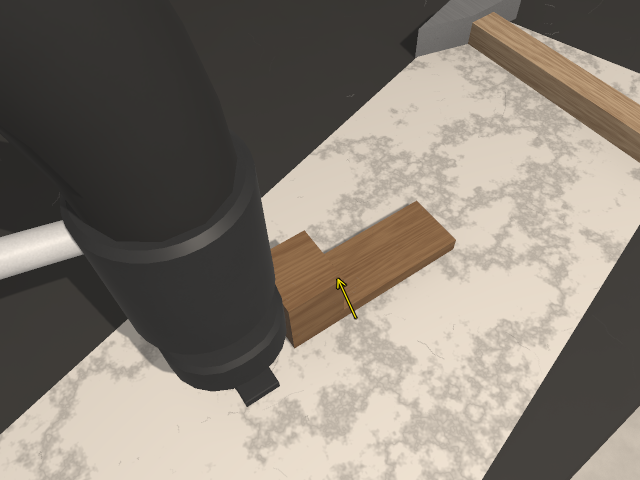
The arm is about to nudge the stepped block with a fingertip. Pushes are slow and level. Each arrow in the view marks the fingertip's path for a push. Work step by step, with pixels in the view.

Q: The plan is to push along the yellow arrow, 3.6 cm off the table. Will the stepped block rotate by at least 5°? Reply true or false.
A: Center of mass: (331, 277)
Path: (355, 317) to (338, 279)
The line of the push goes through the center of mass.
That leaves almost no lever to turn it.
Answer: false
